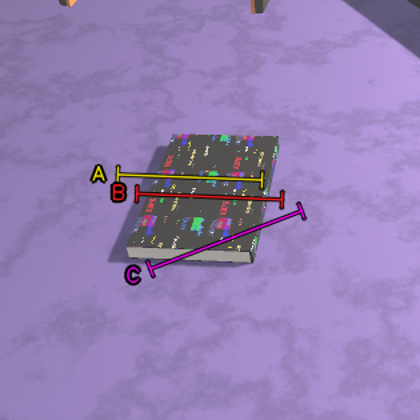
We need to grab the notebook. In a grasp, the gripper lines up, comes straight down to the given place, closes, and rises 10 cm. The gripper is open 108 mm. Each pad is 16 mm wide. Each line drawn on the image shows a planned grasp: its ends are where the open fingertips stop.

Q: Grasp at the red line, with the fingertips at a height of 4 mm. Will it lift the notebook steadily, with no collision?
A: Yes
